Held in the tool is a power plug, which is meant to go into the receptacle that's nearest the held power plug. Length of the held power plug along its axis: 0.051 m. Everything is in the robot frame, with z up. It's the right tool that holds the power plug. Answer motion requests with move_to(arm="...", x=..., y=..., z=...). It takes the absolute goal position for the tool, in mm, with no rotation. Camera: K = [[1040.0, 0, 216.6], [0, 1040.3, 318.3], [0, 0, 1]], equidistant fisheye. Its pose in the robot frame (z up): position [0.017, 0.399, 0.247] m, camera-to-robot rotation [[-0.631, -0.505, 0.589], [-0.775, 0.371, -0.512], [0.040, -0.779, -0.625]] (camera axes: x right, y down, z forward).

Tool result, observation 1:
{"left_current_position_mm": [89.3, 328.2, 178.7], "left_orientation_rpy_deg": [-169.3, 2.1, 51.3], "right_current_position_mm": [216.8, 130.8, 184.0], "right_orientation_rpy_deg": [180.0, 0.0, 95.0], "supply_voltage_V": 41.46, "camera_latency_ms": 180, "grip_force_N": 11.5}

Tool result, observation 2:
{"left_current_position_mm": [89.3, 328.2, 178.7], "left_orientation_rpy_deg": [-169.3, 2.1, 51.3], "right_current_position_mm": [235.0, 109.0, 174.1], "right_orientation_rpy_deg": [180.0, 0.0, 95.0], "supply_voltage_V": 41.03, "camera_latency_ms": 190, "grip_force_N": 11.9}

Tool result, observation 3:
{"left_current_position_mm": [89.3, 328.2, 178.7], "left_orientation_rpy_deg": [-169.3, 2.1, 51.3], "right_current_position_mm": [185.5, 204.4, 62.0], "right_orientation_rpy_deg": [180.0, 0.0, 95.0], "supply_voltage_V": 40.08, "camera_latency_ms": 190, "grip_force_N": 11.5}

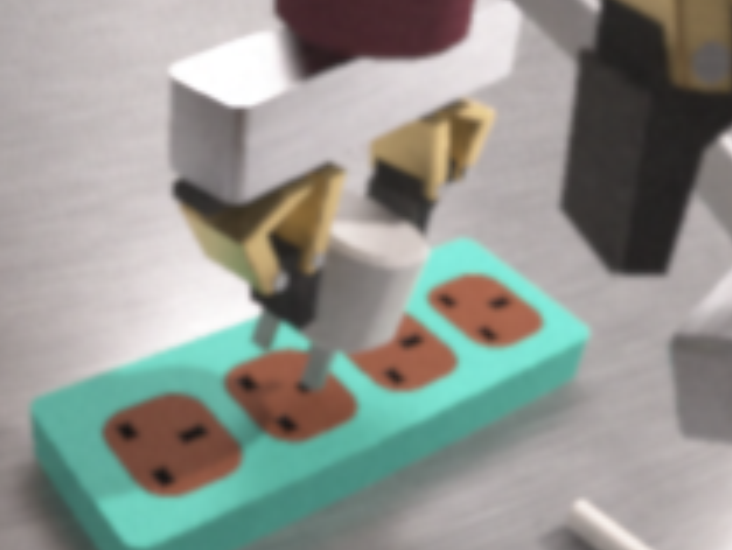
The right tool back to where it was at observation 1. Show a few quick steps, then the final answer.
Now at [185.5, 204.4, 62.0]
Move by [31.3, -73.6, 122.0]
x: 185.5 + 31.3 = 216.8
y: 204.4 - 73.6 = 130.8
z: 62.0 + 122.0 = 184.0
Answer: move_to(arm="right", x=216.8, y=130.8, z=184.0)
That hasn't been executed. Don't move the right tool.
move_to(arm="right", x=185.5, y=204.4, z=62.0)
